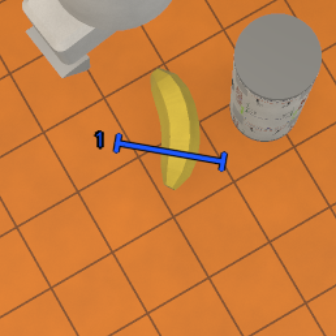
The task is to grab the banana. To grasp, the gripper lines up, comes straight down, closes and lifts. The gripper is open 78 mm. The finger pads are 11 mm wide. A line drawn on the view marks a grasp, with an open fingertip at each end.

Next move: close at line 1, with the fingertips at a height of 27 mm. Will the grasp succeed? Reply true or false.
false
